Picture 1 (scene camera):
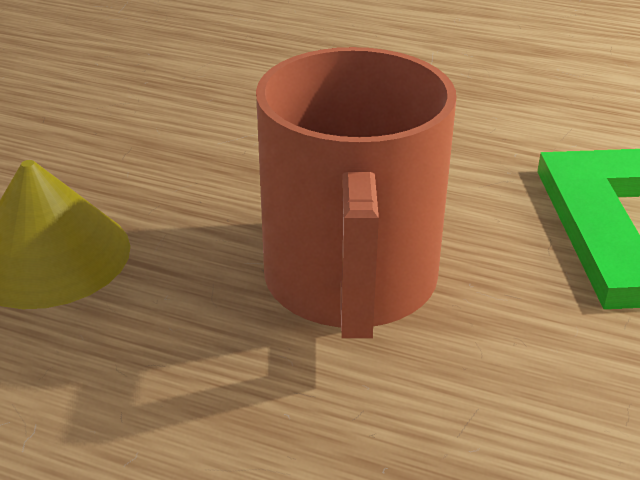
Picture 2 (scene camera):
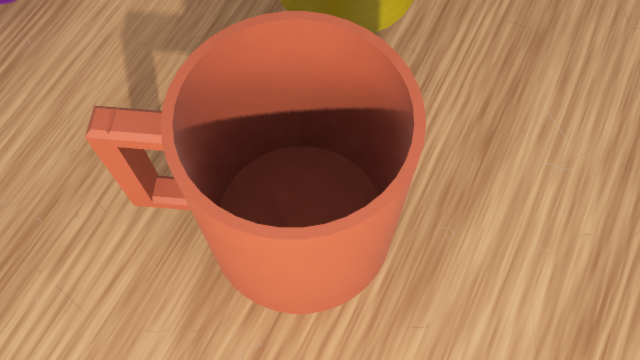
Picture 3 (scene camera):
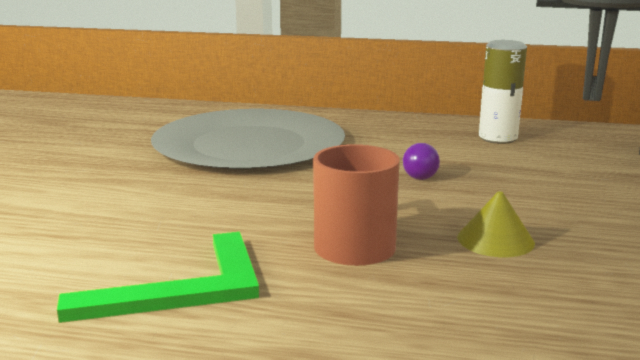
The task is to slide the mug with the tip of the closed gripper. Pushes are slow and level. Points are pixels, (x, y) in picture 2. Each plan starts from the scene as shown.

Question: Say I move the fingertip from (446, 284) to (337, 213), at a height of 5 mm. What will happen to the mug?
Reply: It slides, and turns counterclockwise by about 10° (seen from above).

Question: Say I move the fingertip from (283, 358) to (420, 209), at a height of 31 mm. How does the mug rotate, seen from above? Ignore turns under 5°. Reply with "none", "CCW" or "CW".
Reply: CCW

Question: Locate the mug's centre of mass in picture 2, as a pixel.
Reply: (282, 185)

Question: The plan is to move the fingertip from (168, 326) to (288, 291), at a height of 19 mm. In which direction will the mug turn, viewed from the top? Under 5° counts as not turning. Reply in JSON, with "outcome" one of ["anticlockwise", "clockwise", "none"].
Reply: {"outcome": "anticlockwise"}

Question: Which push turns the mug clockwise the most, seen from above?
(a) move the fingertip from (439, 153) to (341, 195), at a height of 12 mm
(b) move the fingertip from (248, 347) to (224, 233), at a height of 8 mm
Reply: (b)
